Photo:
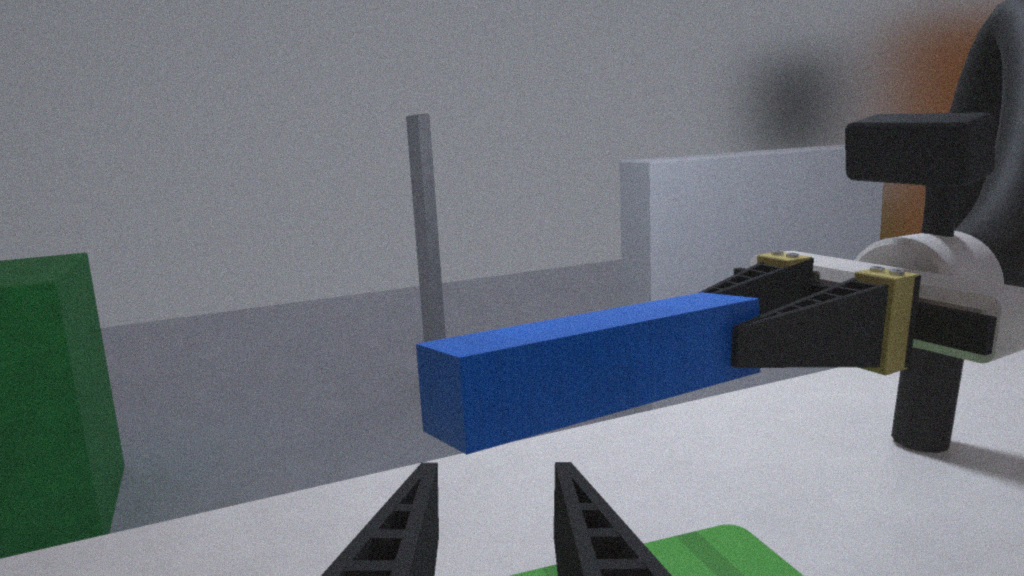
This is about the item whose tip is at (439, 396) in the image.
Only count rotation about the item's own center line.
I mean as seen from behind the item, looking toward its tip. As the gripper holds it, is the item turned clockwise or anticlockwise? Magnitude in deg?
clockwise, 6°
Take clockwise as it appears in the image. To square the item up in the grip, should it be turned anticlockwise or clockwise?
clockwise
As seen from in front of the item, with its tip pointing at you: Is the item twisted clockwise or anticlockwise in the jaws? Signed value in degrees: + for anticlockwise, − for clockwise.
6
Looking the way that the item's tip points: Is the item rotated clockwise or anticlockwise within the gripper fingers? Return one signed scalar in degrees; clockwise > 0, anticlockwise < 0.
6
